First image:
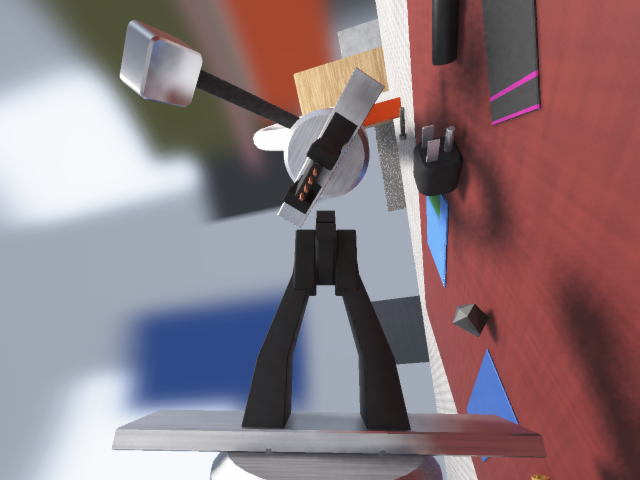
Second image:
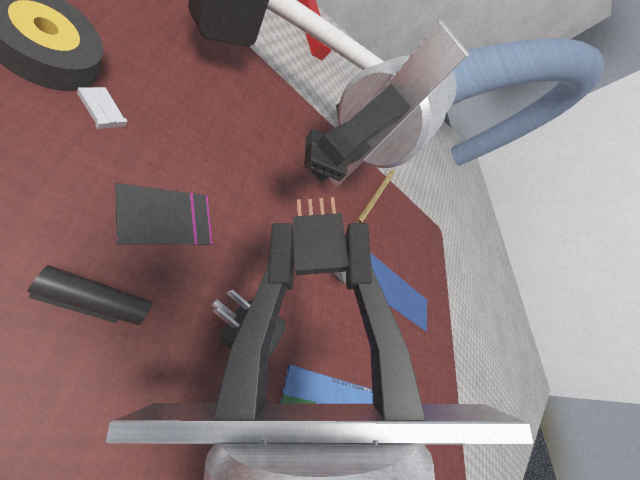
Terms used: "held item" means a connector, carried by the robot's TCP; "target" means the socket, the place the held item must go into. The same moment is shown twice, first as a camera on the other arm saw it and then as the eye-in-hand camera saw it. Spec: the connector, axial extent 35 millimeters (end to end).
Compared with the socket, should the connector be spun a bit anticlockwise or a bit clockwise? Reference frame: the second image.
clockwise
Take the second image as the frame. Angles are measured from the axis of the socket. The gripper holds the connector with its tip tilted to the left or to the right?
The tip is tilted to the left.
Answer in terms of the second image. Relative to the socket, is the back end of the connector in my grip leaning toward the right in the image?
Yes
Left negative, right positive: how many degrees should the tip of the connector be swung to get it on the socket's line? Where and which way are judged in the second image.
5°
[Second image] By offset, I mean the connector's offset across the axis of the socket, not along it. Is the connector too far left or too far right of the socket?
left
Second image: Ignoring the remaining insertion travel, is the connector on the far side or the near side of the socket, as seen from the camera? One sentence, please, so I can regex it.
It is on the near side.
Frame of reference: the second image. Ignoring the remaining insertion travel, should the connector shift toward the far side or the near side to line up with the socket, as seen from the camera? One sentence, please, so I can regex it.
It should shift toward the far side.
